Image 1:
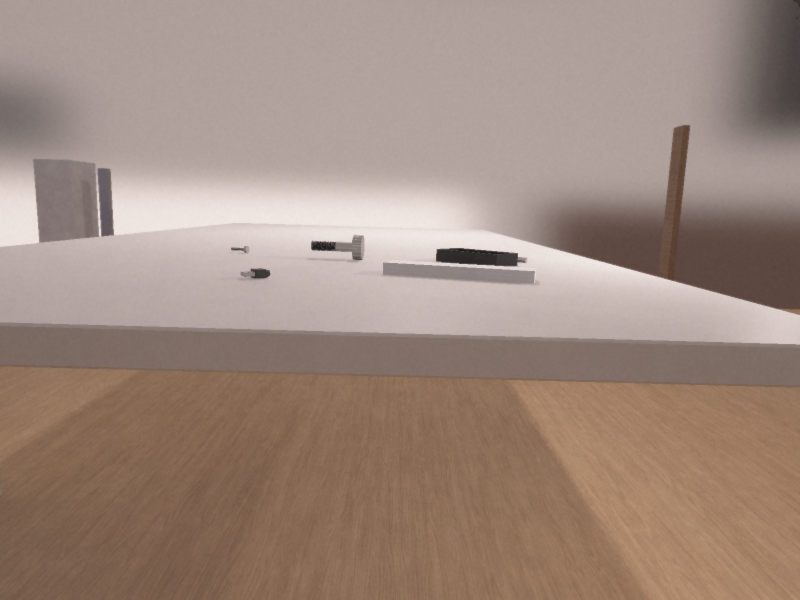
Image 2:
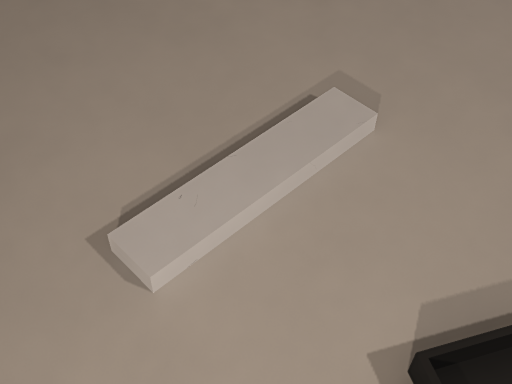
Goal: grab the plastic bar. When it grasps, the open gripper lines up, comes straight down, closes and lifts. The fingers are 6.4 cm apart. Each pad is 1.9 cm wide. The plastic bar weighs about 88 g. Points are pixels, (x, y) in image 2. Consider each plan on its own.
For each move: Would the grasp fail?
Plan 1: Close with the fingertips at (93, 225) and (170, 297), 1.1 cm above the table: No
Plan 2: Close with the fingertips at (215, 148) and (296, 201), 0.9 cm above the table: No
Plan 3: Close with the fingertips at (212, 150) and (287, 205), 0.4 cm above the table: No
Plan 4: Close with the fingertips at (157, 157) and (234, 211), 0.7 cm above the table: Yes
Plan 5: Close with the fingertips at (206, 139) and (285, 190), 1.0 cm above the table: No
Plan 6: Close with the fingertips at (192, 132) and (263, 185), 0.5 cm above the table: Yes
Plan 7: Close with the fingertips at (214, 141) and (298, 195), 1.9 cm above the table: Yes
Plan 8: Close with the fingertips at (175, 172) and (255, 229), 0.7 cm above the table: No
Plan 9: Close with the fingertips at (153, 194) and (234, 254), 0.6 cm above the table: No
